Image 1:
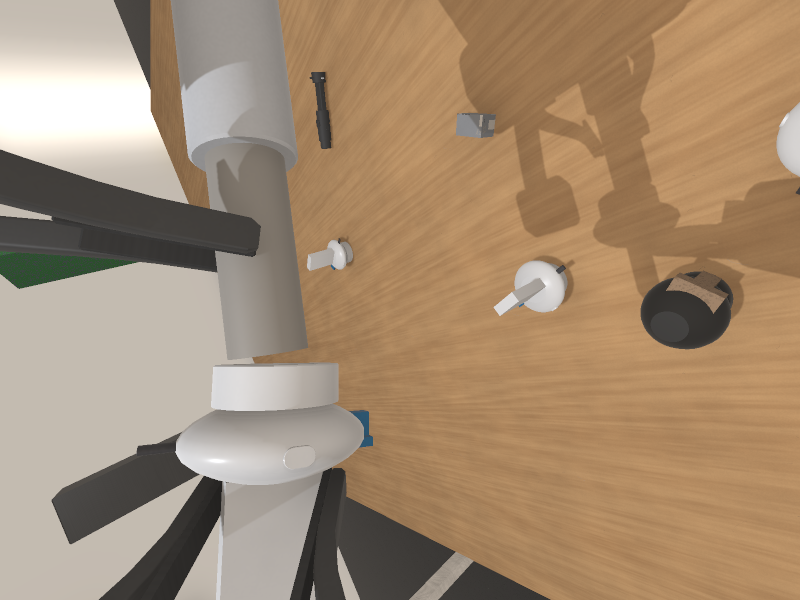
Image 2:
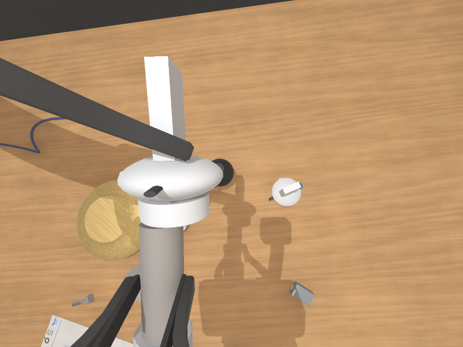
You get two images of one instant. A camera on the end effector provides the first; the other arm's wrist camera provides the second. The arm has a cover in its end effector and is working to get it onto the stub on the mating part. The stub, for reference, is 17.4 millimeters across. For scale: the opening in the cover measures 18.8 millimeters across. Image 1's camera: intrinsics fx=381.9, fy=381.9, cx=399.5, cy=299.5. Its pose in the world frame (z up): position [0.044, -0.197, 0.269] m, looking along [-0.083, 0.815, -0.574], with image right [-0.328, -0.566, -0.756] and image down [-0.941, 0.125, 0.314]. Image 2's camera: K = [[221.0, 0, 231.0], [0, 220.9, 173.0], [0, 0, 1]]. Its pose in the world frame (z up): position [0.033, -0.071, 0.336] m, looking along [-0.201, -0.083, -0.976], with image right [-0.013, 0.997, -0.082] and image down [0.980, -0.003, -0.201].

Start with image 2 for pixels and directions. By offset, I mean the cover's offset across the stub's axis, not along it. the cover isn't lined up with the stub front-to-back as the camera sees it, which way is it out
back, away from the camera

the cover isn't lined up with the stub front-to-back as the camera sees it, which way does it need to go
forward, toward the camera

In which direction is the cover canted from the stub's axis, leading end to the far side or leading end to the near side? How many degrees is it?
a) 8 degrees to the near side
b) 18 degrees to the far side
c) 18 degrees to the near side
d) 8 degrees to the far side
d

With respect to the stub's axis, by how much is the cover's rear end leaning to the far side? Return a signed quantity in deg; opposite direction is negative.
-8

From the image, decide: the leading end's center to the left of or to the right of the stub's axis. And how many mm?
Right, 5.7 mm

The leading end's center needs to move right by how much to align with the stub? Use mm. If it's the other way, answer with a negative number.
-5.7
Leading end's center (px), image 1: [278, 364]
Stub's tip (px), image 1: [269, 353]
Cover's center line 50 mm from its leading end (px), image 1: [271, 591]
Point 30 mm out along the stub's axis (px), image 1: [285, 487]
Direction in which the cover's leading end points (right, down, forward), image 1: [-0.01, -0.99, 0.14]
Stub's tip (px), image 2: [161, 222]
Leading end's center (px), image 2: [175, 213]
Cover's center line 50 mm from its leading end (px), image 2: [167, 91]
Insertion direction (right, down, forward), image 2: [0.01, 1.00, 0.04]
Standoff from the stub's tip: 3.1 mm
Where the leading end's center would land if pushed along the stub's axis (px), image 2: [176, 221]
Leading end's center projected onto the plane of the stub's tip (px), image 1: [277, 351]

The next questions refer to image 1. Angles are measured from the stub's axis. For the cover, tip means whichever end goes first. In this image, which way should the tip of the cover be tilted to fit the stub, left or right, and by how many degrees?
Left, 8 degrees

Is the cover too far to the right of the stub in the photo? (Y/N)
Y

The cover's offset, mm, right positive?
1.8 mm
